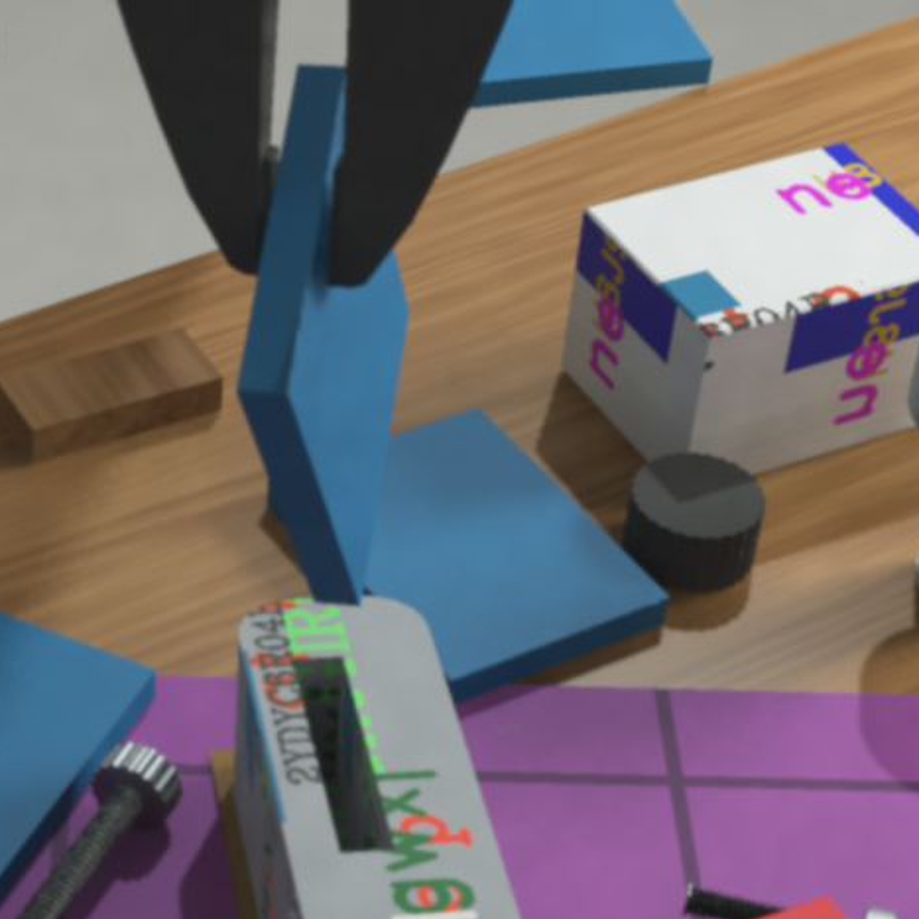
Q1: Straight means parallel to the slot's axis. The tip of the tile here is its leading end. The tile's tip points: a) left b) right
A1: b

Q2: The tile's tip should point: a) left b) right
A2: a

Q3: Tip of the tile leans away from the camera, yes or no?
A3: Yes

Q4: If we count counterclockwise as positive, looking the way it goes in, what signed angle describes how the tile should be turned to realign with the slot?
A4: 19.6°

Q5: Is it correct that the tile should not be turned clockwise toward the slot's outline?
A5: Yes

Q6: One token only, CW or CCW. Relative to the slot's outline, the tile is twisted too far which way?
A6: CW

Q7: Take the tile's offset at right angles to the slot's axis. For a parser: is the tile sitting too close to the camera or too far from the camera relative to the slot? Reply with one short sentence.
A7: It is too close to the camera.
